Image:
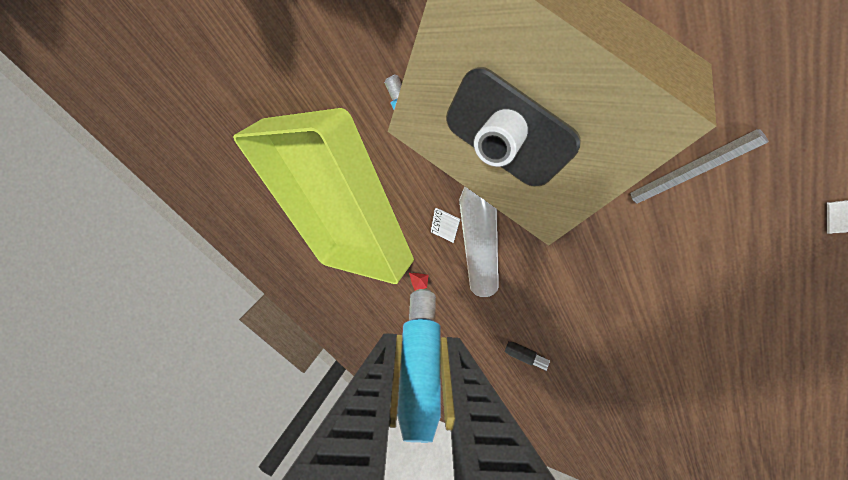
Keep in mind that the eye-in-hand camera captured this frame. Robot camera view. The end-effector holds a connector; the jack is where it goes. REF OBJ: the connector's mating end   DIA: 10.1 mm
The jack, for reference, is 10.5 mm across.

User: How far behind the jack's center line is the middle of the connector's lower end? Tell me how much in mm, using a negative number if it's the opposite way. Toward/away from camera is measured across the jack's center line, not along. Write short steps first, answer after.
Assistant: Tip at [423, 292], jack at [494, 147]
Gap along the axis ≈ 49.8 mm
Pushed straight in, it lands at [472, 215]
Its miss has a component of 67.7 px away from the viewer
Scale that way ≈ 1.75 px/mm
Offset = 67.7 / 1.75 = 38.7 mm
Answer: 38.7
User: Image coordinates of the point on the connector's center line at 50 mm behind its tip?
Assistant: [417, 440]
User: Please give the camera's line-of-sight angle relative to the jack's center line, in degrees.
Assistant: 35°
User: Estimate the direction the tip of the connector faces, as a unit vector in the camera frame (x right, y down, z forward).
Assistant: [0.03, -0.81, 0.59]
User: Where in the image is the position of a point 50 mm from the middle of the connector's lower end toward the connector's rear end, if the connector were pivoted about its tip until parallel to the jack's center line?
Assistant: [344, 415]
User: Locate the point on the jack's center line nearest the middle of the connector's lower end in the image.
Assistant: [434, 230]
